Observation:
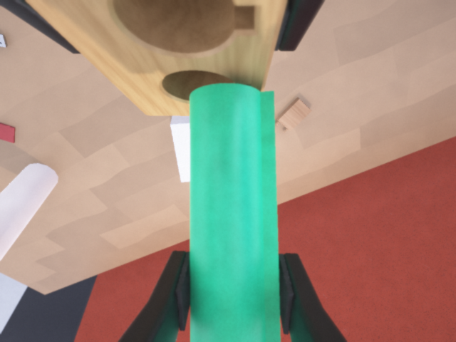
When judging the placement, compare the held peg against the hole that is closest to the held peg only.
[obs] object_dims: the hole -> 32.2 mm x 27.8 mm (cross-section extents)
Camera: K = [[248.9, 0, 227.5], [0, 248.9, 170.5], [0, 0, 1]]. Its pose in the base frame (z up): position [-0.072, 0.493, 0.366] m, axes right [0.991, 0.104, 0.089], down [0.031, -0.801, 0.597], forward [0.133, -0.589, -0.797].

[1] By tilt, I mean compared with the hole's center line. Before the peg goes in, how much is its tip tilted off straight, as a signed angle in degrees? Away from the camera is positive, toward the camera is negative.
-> -2.6°

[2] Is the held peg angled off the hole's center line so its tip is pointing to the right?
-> No

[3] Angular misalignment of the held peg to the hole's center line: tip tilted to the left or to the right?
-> Left

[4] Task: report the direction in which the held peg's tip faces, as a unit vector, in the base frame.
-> [-0.03, 0.76, -0.65]

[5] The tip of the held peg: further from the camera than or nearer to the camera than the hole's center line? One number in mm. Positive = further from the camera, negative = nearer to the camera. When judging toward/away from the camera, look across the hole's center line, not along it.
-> -1.2

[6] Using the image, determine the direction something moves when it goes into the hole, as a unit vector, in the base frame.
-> [0.00, 0.73, -0.68]

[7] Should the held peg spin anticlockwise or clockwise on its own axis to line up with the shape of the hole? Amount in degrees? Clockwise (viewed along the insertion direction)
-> Clockwise, 9.3°

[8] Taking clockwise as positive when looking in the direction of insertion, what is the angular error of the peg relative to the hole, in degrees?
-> -9.3°

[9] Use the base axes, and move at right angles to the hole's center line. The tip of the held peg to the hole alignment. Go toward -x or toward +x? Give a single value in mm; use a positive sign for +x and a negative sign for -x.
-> -9.9

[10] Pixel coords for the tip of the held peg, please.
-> [225, 98]

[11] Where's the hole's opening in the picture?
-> [199, 90]

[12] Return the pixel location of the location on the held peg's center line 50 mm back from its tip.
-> [227, 233]

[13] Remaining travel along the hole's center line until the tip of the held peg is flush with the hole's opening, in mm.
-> 3.1 mm

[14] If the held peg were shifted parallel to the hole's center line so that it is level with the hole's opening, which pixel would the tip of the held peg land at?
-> [226, 90]
